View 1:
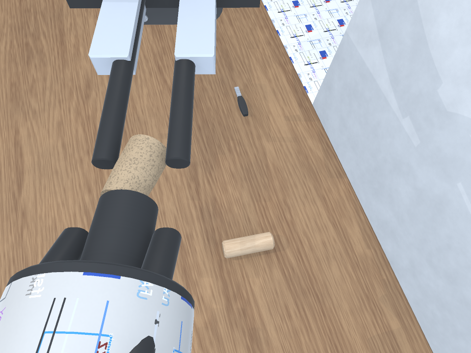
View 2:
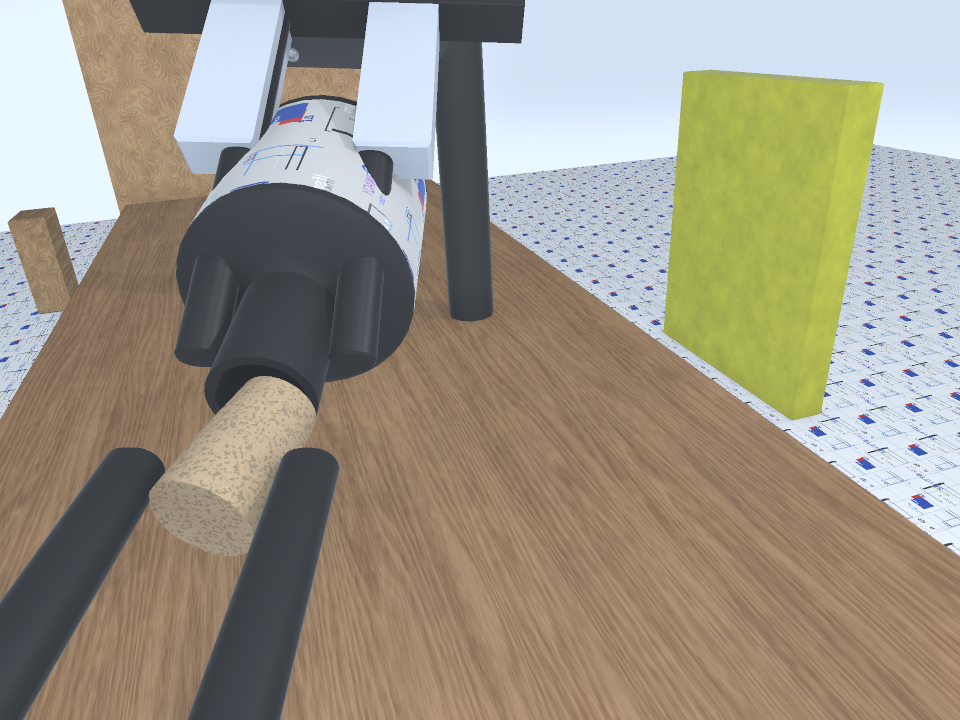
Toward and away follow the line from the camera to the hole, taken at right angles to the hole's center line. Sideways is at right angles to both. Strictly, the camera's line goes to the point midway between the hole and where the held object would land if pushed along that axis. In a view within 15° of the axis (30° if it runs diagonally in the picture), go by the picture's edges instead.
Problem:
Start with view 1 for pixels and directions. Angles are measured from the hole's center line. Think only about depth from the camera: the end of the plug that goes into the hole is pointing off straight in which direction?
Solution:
Away from the camera
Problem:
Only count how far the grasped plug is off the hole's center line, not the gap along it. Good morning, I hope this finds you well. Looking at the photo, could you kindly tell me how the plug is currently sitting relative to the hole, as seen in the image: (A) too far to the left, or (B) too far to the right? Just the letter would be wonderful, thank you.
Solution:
A
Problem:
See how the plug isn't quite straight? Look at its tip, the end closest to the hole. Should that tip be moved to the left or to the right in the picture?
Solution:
Right
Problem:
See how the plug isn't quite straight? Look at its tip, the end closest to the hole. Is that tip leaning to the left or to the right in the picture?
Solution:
Left
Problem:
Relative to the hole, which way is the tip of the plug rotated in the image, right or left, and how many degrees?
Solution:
Left, 13 degrees
